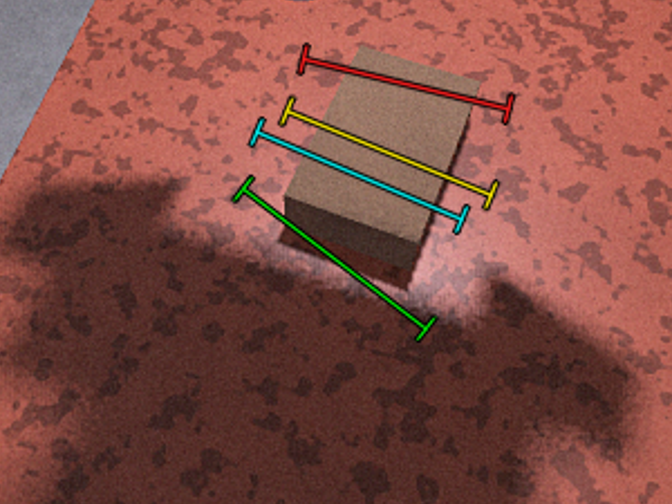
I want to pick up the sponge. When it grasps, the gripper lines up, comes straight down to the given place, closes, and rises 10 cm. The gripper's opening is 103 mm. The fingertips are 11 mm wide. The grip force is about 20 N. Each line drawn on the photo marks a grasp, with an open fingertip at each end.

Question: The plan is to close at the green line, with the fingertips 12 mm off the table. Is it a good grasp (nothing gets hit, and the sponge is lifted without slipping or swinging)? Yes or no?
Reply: No
